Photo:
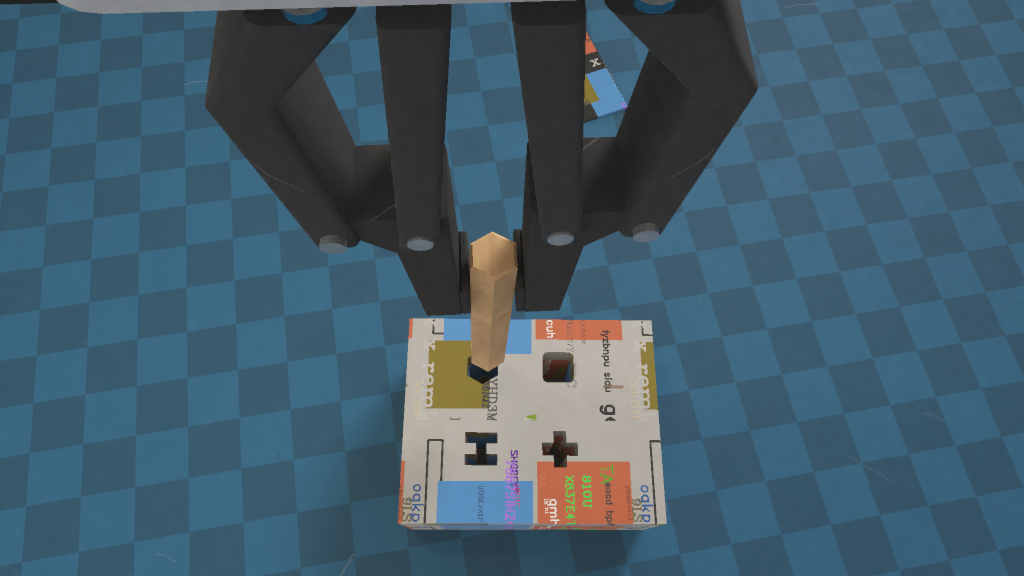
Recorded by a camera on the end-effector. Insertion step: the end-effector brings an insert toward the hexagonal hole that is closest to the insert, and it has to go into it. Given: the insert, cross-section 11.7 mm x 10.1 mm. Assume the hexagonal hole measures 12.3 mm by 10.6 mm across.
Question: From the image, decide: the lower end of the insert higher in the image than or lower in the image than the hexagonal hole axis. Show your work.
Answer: Tip at [487, 353], hexagonal hole at [482, 366]
Gap along the axis ≈ 22.8 mm
Pushed straight in, it lands at [488, 372]
Its miss has a component of 5.8 px toward the bottom of the picture
Scale that way ≈ 2.82 px/mm
Offset = 5.8 / 2.82 = 2.1 mm
Answer: lower

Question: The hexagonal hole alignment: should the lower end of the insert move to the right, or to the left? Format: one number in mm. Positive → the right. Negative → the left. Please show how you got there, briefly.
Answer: Tip at [487, 353], hexagonal hole at [482, 366]
Gap along the axis ≈ 22.8 mm
Pushed straight in, it lands at [488, 372]
Its miss has a component of 5.8 px to the right
Scale that way ≈ 2.9 px/mm
Offset = 5.8 / 2.9 = 2.0 mm
Answer: -2.0

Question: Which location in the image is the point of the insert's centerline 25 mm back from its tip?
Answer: [489, 329]

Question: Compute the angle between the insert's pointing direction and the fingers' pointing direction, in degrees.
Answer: 2
